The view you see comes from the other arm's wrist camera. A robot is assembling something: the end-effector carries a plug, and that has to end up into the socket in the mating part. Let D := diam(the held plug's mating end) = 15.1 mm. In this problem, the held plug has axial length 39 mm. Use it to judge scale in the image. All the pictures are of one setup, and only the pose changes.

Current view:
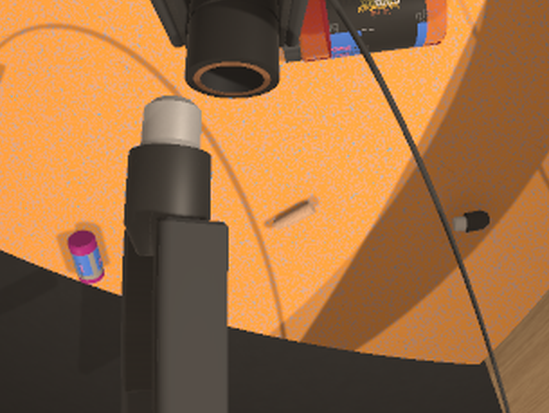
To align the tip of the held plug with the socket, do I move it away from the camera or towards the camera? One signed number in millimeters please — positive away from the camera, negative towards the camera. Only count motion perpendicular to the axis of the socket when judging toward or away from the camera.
-10.6

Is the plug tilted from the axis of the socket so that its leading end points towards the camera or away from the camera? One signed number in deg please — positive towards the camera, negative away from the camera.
0

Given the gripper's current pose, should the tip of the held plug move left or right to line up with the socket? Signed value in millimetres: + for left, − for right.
-14.3

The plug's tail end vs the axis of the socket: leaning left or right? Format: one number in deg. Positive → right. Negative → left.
0

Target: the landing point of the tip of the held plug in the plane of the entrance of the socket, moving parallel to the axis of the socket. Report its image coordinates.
[174, 94]

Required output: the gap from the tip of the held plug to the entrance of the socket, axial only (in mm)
2.5 mm

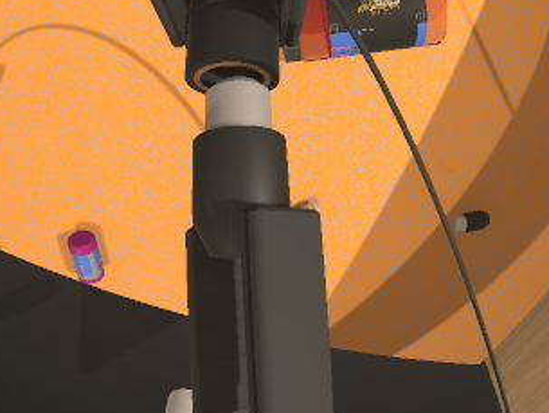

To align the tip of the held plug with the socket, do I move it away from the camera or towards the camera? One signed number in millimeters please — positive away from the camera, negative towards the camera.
1.3

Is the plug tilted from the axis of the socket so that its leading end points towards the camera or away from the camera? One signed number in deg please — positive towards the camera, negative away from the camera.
-4

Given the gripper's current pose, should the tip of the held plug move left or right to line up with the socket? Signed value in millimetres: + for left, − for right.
1.4

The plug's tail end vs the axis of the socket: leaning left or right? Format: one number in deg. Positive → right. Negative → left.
2

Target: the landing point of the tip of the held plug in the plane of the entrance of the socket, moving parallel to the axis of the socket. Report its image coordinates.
[238, 77]

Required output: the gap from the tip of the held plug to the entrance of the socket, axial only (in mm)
2.6 mm

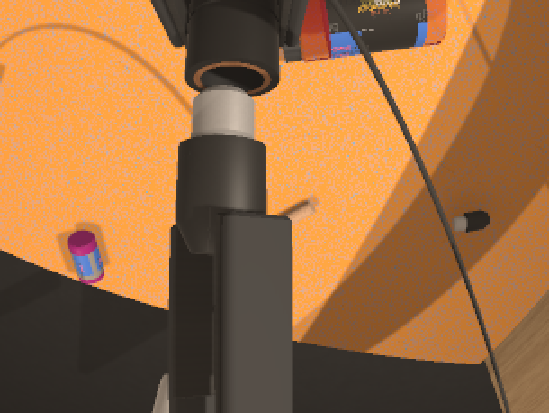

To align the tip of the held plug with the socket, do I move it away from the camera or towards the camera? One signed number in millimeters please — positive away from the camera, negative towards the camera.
-4.3

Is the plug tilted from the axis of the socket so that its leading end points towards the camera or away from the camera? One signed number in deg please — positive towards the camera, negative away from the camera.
0

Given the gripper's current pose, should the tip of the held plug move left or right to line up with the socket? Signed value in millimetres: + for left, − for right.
-1.9

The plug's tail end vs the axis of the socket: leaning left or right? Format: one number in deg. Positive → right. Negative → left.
0

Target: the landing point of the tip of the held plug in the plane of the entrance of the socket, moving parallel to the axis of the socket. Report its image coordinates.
[224, 87]

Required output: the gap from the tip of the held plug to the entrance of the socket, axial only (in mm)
1.8 mm

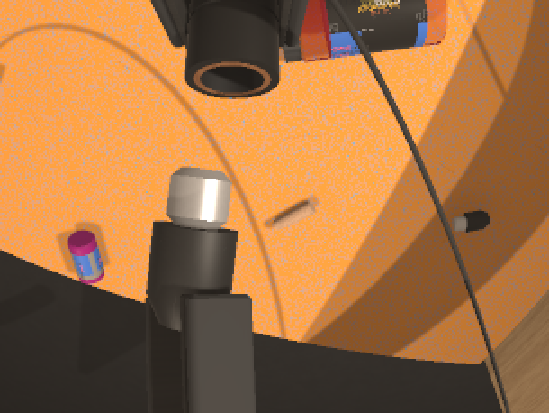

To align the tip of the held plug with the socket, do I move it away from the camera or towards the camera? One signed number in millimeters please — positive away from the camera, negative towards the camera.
-9.5

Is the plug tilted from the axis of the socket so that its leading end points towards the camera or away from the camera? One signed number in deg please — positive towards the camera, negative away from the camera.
10

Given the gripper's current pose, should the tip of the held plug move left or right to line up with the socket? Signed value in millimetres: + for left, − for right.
-6.5

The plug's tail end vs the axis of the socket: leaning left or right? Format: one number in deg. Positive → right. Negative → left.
-5

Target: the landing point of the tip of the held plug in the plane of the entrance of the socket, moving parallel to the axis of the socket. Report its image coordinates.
[205, 95]

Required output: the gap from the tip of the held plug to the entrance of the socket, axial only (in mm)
19.9 mm

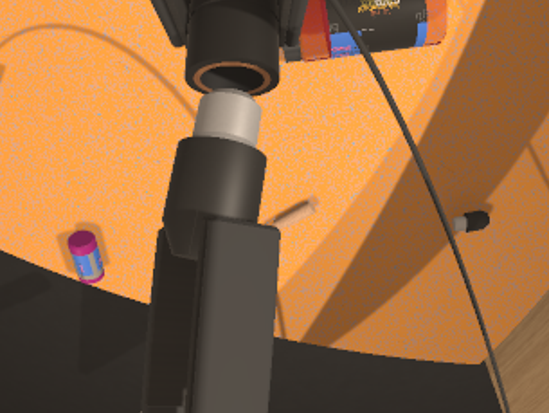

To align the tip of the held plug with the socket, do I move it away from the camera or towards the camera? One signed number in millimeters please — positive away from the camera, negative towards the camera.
-1.9

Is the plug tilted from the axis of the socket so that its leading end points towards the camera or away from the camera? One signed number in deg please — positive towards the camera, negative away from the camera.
-2

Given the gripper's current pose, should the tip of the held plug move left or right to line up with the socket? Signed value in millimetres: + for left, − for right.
0.1

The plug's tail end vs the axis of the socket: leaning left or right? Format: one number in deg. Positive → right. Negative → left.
-9

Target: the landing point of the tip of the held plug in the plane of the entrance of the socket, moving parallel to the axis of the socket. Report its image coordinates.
[232, 83]

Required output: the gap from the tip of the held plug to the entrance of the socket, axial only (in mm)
3.9 mm

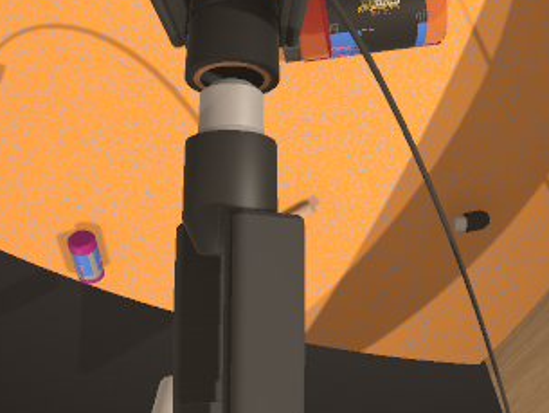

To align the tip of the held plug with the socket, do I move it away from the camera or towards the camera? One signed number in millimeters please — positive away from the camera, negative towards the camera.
0.0

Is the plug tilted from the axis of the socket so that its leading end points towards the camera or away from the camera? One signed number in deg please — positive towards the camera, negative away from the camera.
0

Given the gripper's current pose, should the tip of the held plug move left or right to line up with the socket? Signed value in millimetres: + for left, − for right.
0.0

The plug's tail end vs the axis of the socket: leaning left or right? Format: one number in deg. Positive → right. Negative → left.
0

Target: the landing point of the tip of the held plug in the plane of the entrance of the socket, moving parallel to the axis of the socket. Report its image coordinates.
[232, 80]

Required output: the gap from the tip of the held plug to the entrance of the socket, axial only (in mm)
2.2 mm

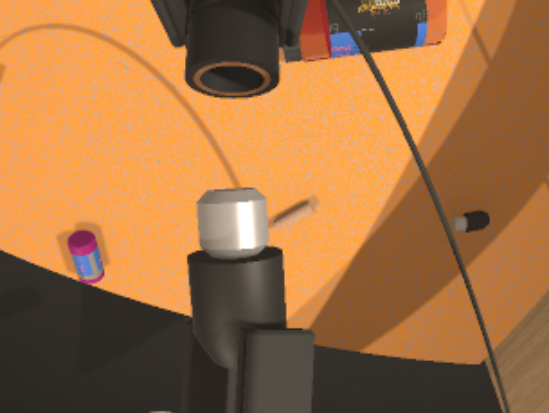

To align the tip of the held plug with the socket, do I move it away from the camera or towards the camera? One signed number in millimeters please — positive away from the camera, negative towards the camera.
2.3

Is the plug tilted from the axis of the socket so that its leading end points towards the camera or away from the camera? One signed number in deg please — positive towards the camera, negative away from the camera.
14

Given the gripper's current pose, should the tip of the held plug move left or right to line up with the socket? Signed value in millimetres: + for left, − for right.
0.2

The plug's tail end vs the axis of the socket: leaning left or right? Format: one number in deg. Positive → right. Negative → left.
4

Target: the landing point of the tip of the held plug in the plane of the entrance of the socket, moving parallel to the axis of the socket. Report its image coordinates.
[232, 75]

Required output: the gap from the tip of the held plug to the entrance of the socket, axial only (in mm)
26.9 mm

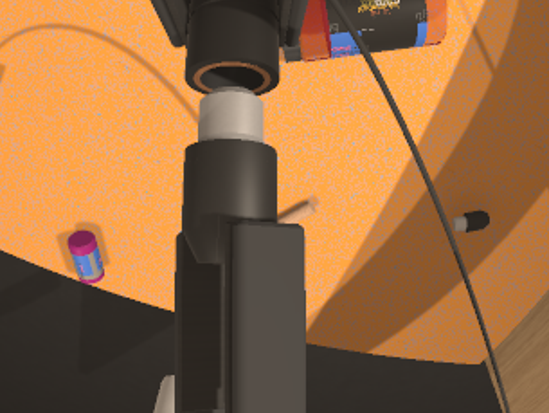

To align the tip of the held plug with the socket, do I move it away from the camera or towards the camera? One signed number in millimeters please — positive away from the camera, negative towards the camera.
0.0

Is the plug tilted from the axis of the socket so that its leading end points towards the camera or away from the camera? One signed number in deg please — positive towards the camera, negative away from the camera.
0

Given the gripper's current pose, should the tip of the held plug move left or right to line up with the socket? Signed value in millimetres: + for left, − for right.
0.0

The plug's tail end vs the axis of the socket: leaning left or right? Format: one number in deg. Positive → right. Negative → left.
0

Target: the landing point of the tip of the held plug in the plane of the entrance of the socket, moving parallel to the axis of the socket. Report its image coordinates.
[232, 80]

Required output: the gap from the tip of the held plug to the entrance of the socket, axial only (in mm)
4.1 mm
